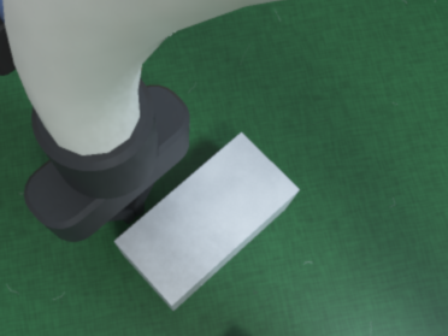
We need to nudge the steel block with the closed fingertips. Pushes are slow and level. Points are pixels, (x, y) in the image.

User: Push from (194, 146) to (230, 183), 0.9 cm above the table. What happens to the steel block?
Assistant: It slides, and turns clockwise by about 15° (seen from above).
